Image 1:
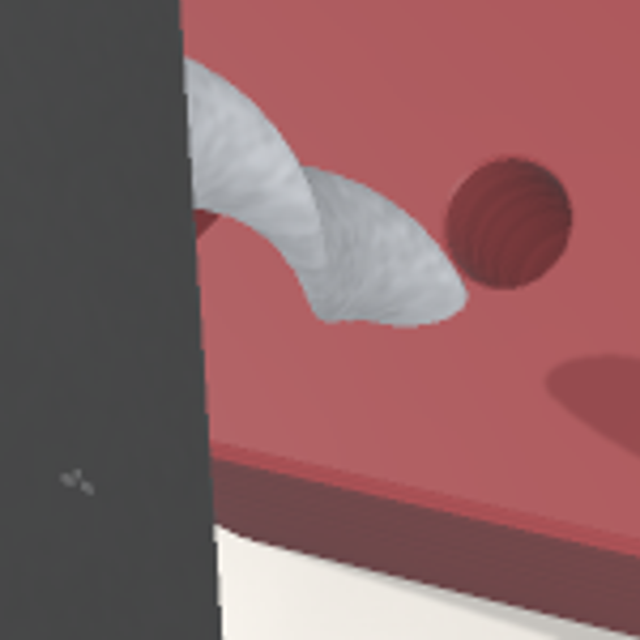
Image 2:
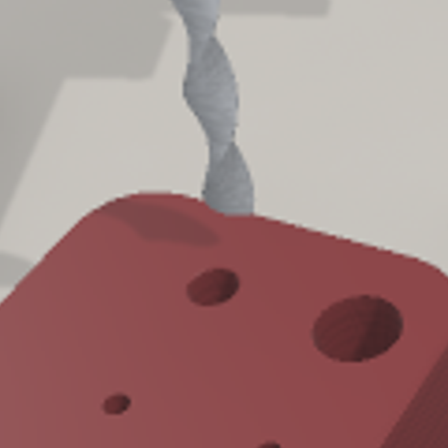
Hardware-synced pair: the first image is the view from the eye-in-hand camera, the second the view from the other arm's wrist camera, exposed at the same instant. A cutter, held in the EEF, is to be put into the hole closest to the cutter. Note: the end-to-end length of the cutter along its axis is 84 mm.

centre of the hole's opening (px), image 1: [506, 221]
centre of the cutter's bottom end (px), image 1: [407, 296]
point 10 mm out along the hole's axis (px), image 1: [436, 153]
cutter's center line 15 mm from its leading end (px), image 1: [264, 197]
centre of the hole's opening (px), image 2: [213, 286]
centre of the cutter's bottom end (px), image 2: [230, 206]
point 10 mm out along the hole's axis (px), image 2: [196, 232]
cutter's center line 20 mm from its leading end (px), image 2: [210, 89]
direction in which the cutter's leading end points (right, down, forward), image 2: [-0.02, 0.72, 0.70]
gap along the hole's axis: 9 mm
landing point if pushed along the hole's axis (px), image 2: [244, 253]
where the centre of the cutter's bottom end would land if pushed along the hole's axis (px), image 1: [469, 350]

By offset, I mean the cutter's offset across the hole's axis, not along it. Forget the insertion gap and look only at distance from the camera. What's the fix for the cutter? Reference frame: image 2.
Move it toward the camera.

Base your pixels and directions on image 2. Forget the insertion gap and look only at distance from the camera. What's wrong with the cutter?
Too far from the camera.

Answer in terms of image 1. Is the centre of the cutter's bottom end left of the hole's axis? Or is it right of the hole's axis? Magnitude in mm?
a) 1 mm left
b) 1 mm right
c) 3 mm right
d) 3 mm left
d

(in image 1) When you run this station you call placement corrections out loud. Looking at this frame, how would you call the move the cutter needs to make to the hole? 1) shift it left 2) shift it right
2
